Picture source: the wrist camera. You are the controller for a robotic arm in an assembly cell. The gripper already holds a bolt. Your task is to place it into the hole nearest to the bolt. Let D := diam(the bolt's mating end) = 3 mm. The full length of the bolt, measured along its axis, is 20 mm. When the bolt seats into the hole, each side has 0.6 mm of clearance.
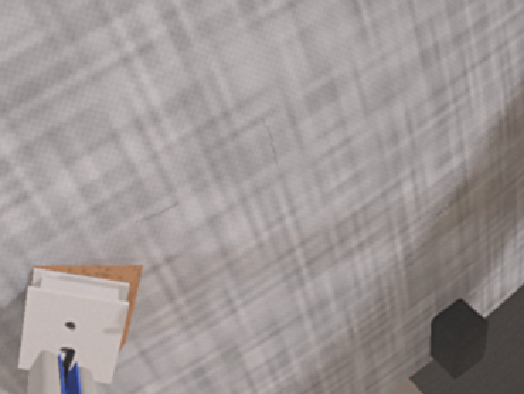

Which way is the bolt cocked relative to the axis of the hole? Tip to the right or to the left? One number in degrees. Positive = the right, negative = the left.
+7

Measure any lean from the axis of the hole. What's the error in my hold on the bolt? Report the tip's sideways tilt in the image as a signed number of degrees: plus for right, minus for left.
7°

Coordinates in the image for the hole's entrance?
(69, 326)

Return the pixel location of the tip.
(71, 351)

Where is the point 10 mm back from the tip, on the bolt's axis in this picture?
(64, 369)

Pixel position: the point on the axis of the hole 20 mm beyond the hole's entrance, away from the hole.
(63, 363)

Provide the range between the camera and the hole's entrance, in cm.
20.6 cm

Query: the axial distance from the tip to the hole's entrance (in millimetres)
11.9

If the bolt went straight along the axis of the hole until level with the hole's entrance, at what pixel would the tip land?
(74, 330)

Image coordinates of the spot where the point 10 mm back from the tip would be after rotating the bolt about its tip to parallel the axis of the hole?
(67, 371)
